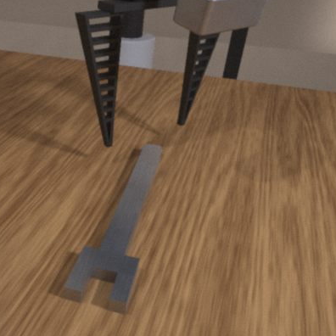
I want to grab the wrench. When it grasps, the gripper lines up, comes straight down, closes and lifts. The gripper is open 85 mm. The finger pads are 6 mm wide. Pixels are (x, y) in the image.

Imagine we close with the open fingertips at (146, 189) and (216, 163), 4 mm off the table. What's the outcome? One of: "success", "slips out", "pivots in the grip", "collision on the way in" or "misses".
collision on the way in
